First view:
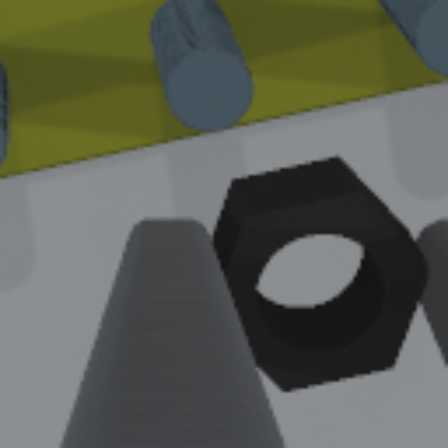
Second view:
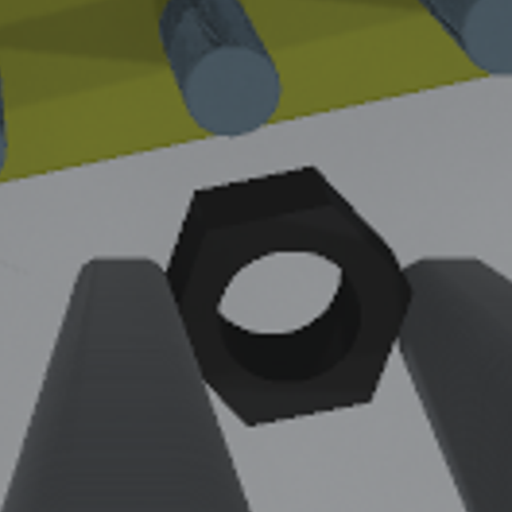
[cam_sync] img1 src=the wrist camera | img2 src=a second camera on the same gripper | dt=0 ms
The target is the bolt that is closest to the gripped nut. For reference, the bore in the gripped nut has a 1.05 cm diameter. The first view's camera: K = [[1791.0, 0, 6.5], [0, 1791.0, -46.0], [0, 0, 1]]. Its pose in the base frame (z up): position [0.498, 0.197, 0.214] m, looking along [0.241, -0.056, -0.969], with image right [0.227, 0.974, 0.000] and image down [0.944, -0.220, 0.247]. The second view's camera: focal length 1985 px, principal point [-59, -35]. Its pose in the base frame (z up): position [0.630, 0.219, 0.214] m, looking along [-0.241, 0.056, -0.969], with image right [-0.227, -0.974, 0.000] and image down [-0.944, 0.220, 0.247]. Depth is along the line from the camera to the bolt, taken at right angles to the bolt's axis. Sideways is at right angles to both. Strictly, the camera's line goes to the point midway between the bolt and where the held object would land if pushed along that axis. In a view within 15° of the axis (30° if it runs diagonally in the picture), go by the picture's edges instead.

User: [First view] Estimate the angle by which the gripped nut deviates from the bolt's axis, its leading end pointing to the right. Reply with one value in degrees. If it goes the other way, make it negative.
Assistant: -1.0
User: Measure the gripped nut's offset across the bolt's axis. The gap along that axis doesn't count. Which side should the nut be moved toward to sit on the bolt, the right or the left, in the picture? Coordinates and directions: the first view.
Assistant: left
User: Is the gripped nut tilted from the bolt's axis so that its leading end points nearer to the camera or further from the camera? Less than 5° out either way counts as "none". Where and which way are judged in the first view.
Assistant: none
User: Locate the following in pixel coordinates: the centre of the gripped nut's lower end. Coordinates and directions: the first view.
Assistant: [302, 251]
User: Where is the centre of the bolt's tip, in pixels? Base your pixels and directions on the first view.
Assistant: [210, 91]
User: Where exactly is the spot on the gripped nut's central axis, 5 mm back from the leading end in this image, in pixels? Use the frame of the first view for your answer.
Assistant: [312, 275]
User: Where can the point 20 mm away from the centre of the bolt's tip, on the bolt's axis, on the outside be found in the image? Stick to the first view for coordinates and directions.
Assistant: [232, 156]
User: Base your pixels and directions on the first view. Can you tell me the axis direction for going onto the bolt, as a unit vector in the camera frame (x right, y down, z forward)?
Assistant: [0.00, -0.25, 0.97]
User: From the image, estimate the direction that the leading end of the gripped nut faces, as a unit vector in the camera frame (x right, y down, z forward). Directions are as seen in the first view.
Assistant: [-0.02, -0.25, 0.97]
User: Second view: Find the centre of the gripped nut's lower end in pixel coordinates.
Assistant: [273, 271]
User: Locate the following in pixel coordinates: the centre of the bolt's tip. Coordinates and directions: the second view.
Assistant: [232, 91]
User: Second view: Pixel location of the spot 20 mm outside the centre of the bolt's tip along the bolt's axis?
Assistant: [264, 160]
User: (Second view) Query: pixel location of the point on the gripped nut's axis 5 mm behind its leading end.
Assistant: [282, 298]
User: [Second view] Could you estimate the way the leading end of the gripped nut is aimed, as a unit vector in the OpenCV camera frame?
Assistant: [0.02, -0.25, 0.97]
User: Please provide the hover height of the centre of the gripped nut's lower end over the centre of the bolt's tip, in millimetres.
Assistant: 44.0 mm
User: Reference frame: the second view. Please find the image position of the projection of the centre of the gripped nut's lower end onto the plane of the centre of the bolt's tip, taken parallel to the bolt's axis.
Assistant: [201, 95]
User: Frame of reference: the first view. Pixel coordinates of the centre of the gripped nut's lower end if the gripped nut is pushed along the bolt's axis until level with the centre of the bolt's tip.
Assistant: [238, 88]
